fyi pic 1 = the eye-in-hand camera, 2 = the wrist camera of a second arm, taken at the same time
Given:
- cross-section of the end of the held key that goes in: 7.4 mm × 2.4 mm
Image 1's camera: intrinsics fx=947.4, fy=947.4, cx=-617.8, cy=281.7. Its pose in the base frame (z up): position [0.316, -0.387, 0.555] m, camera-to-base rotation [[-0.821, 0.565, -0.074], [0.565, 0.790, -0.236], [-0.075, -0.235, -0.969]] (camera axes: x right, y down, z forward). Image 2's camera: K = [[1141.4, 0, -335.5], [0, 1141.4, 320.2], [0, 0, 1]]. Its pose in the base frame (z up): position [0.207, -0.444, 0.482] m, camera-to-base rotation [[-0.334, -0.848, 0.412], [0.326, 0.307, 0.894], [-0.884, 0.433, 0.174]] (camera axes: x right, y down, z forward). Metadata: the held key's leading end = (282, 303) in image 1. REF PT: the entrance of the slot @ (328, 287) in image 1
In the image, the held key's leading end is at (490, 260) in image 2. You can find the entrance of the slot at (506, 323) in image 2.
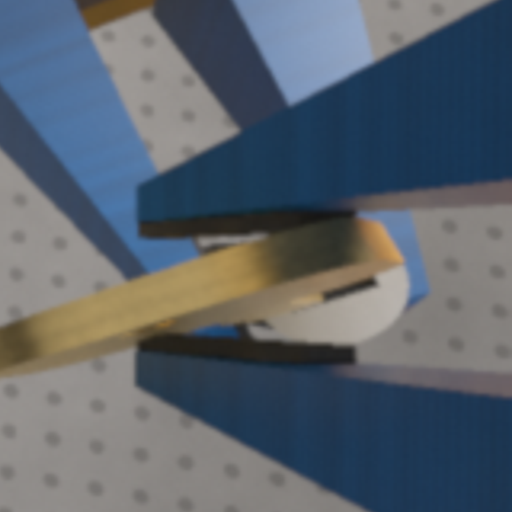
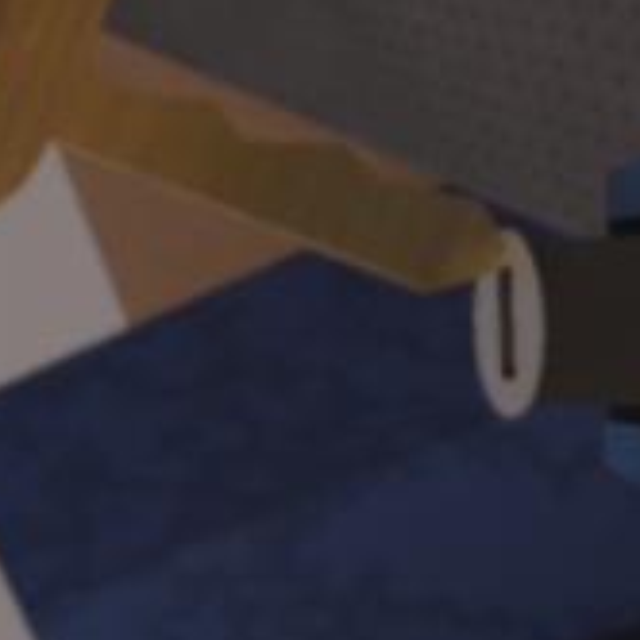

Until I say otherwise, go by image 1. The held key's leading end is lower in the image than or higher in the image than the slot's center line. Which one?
lower
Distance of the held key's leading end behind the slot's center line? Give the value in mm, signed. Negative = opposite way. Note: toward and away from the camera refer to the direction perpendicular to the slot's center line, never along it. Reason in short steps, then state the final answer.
Image 1: leading end at (282, 303), slot at (328, 287)
Image 2: leading end at (490, 260), slot at (506, 323)
Let g be the gap along the axis, d the offset away from image 1's camera, and s the offset downward in image 1
s ≈ 2.4 mm
In image 1 it looks -3.5 mm out along the axis: 0.34 g + 0.94 d - 0.02 s = -3.5
In image 2 it looks 0.8 mm out along the axis: 0.96 g + 0.14 d + 0.25 s = 0.8
Solving: g = 0.8 mm, d = -4.0 mm
So: -4.0
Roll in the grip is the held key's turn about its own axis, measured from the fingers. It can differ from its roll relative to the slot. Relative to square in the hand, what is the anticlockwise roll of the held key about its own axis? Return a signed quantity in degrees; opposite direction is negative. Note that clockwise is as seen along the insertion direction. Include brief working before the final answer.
Across its leading end, its midline runs from (276, 293) to (287, 312)
Square in the fingers, that would run from (282, 292) to (282, 313)
So it's rolled about 23° anticlockwise
So: +23
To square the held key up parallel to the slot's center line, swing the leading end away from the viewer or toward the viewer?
toward
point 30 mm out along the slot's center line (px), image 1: (495, 301)
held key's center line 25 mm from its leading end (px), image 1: (228, 305)
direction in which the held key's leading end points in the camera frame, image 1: [0.79, 0.00, 0.61]
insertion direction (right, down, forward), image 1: [0.43, -0.04, 0.90]
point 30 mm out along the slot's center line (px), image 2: (63, 329)
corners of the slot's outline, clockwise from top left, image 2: (497, 269), (512, 264), (517, 380), (501, 380)
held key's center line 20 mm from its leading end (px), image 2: (222, 154)
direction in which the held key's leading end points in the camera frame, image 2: [0.91, 0.40, -0.12]
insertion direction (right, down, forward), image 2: [0.94, -0.02, -0.34]
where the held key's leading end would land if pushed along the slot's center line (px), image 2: (504, 259)
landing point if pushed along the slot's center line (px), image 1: (279, 302)
